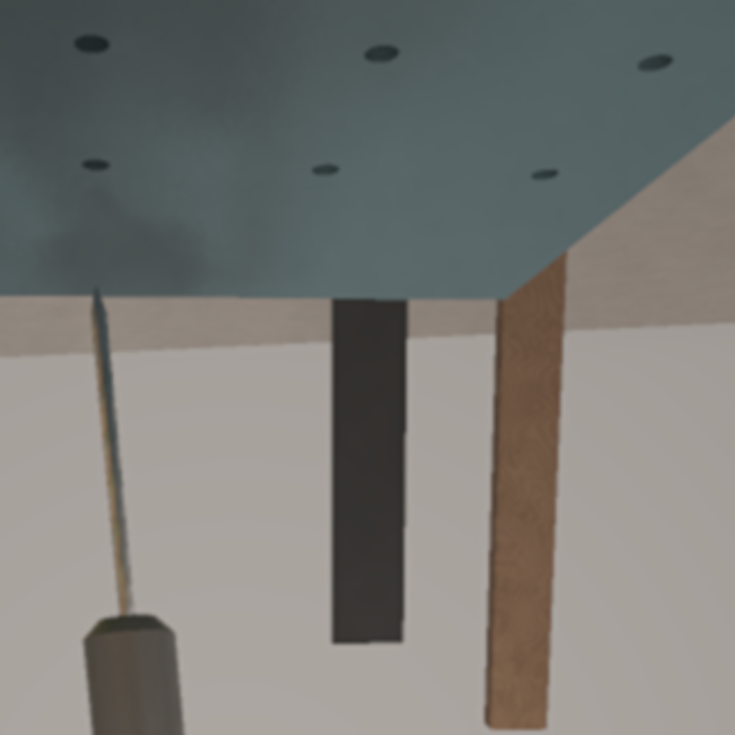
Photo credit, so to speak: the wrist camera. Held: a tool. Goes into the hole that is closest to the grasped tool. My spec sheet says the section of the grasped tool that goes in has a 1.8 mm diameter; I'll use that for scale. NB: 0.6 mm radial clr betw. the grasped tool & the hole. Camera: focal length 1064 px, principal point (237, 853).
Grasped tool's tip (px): (96, 286)
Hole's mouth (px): (96, 165)
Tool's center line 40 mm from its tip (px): (130, 654)
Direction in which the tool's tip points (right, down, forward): [-0.09, -0.99, -0.10]
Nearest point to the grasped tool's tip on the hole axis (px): (101, 287)
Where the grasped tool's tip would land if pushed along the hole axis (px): (90, 164)
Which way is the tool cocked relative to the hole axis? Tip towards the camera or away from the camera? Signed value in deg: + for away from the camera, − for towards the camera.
8
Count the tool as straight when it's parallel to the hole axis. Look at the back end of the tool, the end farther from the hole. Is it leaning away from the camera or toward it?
Toward it
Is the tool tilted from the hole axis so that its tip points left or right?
Left
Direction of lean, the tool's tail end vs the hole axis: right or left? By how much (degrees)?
Right, 3°
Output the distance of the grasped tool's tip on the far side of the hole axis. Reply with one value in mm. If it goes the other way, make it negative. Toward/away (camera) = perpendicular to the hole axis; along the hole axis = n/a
-0.1
